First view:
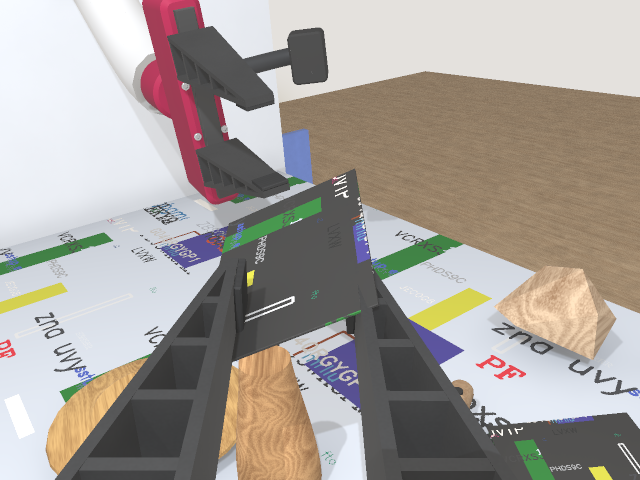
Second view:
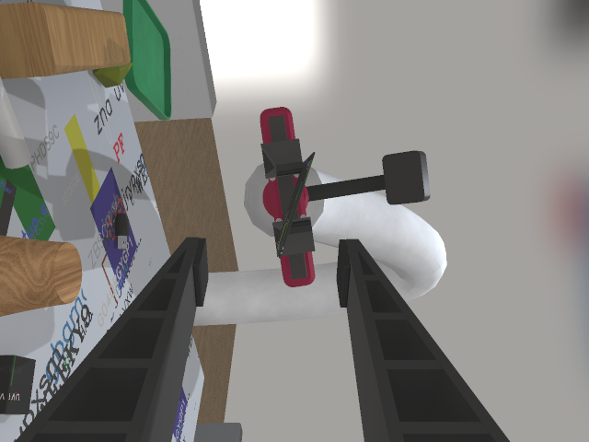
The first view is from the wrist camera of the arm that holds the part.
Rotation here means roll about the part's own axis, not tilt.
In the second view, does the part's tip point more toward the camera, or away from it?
Toward
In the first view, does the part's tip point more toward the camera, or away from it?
Away
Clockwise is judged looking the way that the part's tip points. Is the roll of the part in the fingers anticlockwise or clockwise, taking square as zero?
Anticlockwise
